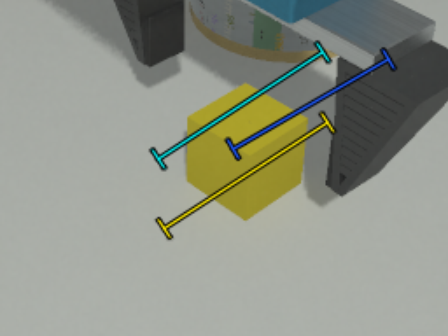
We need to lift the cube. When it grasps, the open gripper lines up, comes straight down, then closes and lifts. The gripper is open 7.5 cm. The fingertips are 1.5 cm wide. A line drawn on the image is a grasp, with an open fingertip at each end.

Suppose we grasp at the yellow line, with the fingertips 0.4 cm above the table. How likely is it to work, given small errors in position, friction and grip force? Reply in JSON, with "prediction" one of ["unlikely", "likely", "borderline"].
{"prediction": "likely"}
